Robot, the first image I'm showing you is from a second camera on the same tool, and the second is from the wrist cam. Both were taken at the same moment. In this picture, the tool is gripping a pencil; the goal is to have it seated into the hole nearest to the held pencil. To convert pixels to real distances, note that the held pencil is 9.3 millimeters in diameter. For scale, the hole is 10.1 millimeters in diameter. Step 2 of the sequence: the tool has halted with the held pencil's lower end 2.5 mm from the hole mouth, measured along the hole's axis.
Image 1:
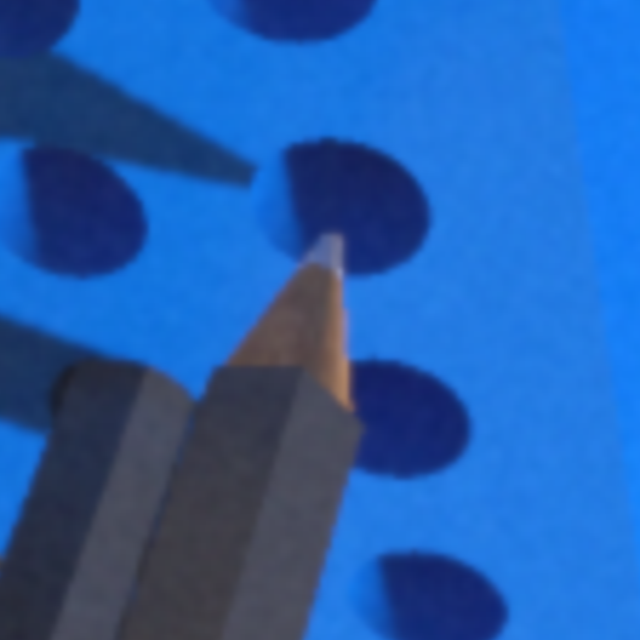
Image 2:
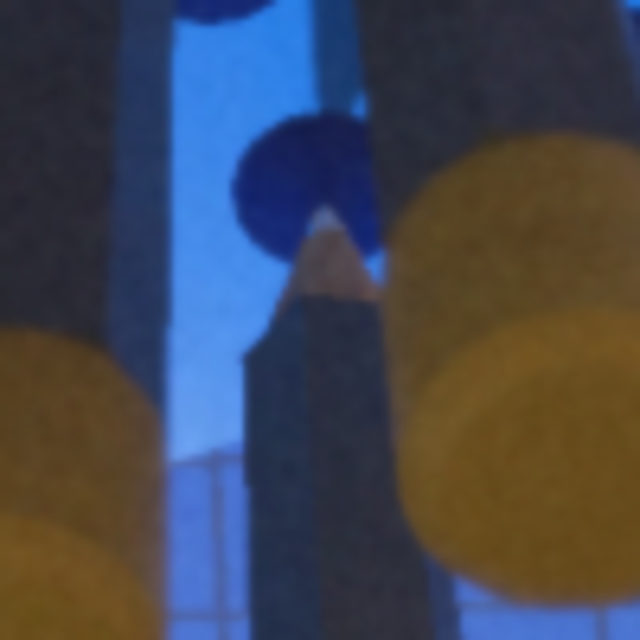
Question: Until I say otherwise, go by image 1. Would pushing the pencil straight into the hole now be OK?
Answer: Yes. It's lined up and straight, so guide it straight in.
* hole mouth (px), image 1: (339, 209)
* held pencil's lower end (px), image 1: (330, 239)
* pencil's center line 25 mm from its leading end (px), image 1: (226, 575)
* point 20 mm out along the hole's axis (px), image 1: (261, 465)
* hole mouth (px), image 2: (324, 191)
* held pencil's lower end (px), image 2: (324, 215)
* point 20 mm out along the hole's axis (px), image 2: (340, 403)
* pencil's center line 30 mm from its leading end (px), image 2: (351, 563)
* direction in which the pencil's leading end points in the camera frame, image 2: [0.00, -0.51, 0.86]
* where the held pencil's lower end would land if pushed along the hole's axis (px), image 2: (322, 191)
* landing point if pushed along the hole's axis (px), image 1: (339, 210)
